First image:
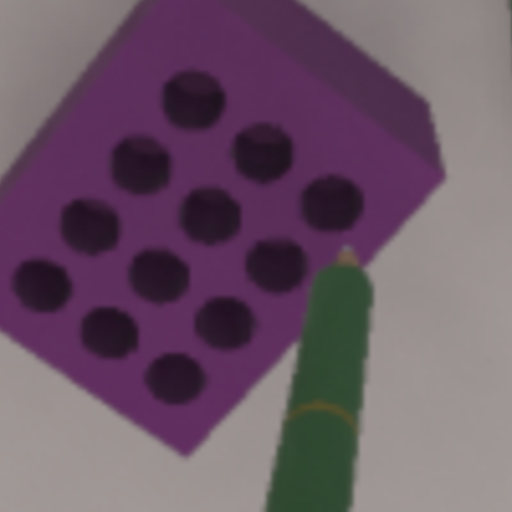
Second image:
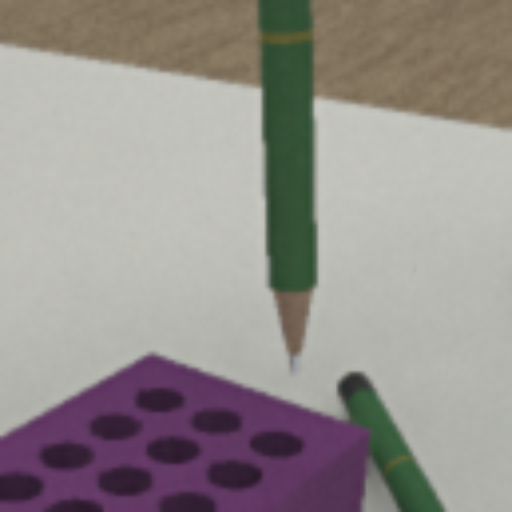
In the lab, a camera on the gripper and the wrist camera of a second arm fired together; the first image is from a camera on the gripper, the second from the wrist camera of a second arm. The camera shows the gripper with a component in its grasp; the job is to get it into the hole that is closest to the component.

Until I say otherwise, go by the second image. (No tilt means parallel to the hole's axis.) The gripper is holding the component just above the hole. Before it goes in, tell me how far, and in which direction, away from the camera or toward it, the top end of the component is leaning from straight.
3 degrees, away from the camera
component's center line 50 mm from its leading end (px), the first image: (330, 368)
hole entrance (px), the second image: (276, 443)
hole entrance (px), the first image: (331, 205)
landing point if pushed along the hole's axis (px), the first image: (347, 209)
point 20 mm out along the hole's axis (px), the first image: (332, 249)
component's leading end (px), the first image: (349, 247)
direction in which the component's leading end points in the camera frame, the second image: [0.06, 0.90, 0.42]
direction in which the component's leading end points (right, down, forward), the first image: [0.12, -0.26, 0.96]
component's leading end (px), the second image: (295, 374)
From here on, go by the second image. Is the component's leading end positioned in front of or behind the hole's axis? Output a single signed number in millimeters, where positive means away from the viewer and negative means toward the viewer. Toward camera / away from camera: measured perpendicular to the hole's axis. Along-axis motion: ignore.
0
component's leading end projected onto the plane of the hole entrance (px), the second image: (290, 444)
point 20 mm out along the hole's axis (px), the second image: (281, 362)
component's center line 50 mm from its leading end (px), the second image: (289, 146)
